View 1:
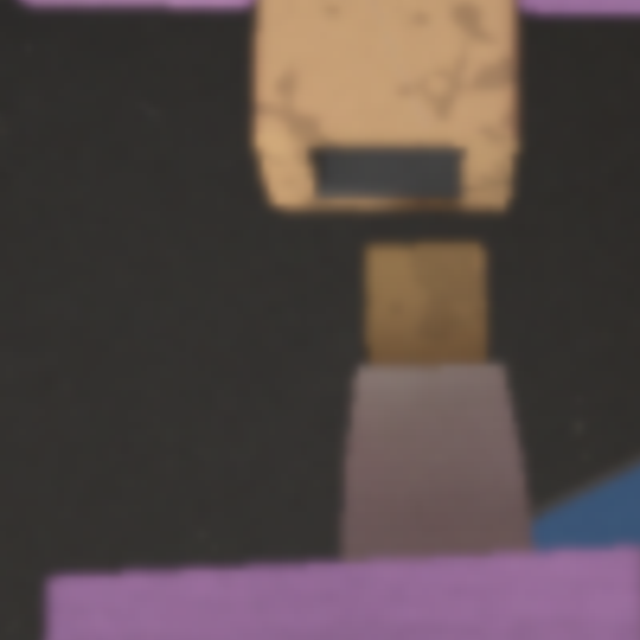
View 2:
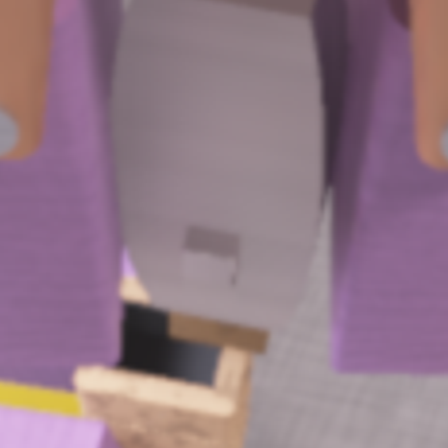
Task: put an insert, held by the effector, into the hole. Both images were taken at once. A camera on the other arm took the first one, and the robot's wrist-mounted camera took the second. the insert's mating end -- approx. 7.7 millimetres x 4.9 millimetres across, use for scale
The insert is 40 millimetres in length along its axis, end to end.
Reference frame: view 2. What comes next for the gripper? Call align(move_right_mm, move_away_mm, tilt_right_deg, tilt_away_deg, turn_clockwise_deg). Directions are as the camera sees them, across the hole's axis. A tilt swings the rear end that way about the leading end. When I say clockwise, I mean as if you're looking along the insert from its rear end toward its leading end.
align(-4.7, -0.5, 0, -3, -1)

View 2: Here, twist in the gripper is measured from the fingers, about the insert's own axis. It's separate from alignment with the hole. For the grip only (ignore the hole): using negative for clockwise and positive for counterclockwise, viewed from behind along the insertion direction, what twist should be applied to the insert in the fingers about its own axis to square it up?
11°

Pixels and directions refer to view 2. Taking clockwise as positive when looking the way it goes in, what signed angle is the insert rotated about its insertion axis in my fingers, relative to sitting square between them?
11°

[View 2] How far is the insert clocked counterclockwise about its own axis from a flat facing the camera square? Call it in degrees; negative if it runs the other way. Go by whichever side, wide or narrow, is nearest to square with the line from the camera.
-11
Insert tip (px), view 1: (422, 262)
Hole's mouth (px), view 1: (387, 172)
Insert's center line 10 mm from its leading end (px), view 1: (431, 490)
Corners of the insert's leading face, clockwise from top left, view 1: (366, 245), (482, 241), (474, 279), (366, 282)
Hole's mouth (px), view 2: (166, 342)
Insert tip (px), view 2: (224, 320)
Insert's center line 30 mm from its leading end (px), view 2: (230, 77)
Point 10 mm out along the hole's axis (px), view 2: (163, 285)
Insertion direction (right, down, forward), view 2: [0.00, 0.28, 0.96]
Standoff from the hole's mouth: 0.30 cm
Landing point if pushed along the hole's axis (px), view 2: (224, 336)
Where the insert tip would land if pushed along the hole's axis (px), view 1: (423, 197)
